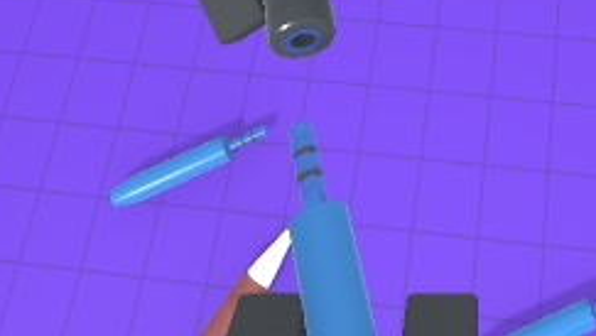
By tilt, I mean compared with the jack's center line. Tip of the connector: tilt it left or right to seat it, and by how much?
Right by 4°
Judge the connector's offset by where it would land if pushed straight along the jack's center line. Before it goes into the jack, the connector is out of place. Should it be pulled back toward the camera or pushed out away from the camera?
Pulled back
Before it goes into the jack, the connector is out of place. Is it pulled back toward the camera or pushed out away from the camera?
Pushed out
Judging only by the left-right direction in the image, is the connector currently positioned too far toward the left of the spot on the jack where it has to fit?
Yes
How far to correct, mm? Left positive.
-2.0 mm
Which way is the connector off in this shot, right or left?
It's off to the left.
